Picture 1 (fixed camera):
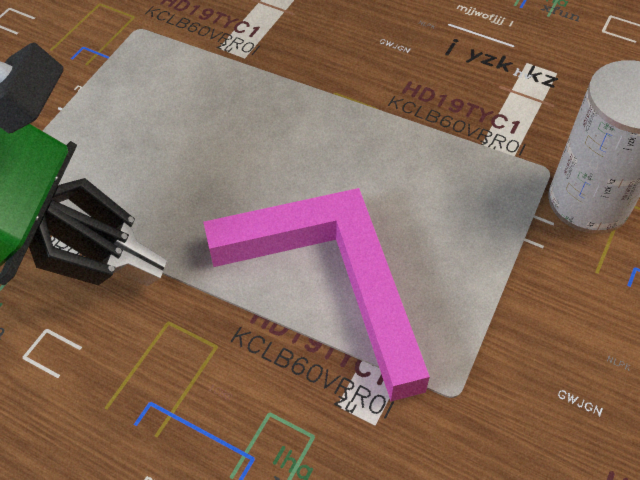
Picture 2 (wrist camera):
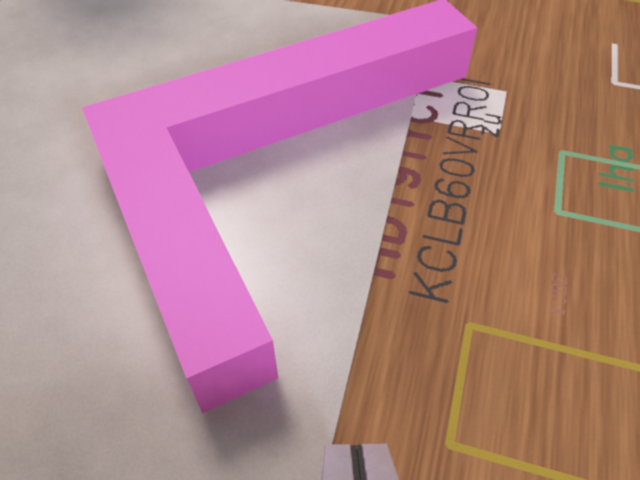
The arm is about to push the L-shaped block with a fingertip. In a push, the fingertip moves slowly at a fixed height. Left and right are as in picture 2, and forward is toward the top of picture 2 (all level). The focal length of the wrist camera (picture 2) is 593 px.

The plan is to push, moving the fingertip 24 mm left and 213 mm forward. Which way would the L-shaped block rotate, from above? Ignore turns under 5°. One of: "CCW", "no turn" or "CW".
CCW

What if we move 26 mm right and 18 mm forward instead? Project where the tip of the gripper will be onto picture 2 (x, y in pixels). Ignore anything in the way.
[446, 412]
